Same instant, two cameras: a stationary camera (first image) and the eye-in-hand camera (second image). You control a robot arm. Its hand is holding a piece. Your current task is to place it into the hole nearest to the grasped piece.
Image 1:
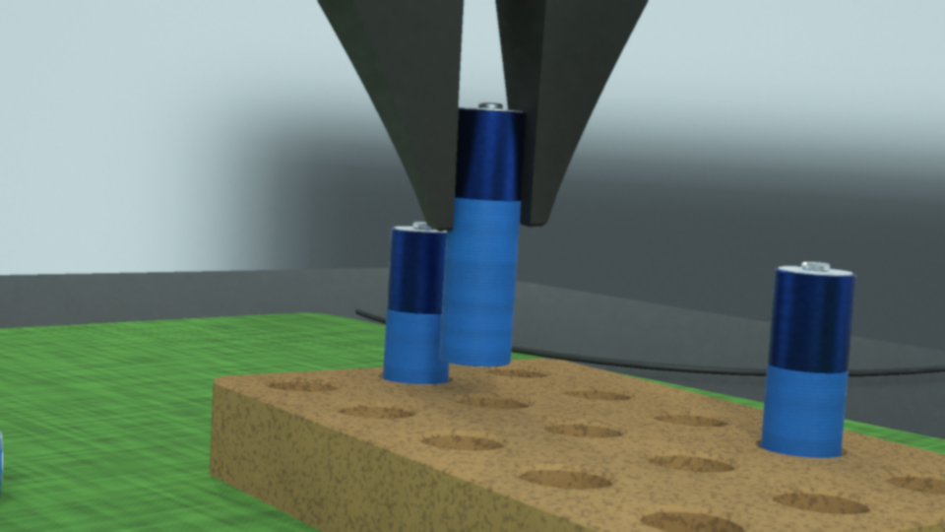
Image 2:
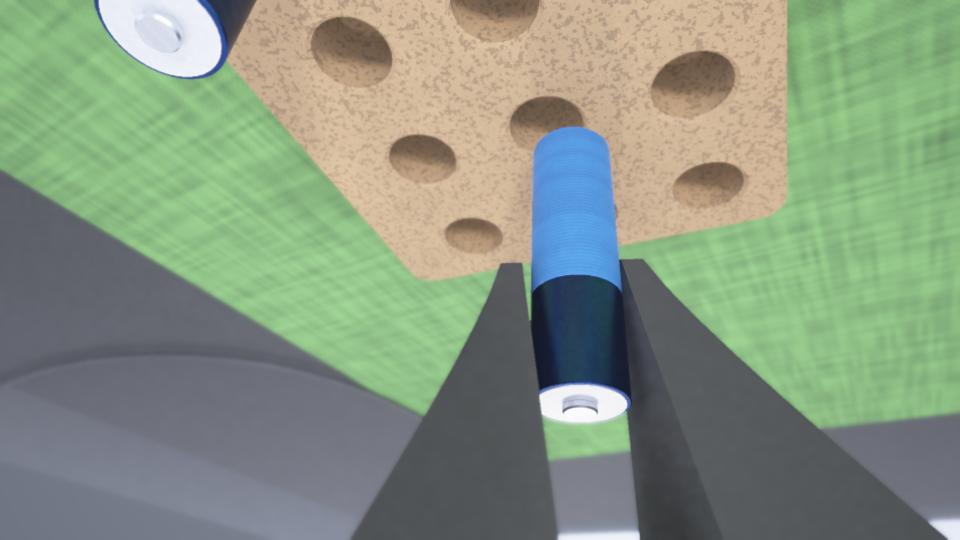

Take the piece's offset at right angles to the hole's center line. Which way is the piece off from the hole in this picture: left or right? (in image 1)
left

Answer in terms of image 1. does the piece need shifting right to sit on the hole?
yes

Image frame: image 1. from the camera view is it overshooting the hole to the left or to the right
to the left

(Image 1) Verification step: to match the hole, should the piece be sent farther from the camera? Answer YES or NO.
YES
